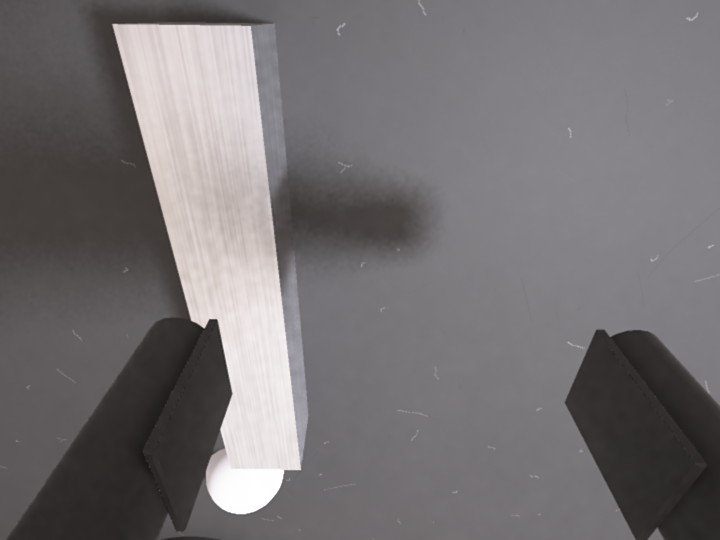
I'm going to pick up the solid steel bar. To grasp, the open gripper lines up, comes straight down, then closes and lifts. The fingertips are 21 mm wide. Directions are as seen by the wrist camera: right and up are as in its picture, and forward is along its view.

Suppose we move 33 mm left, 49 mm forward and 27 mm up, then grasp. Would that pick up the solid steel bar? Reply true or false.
true
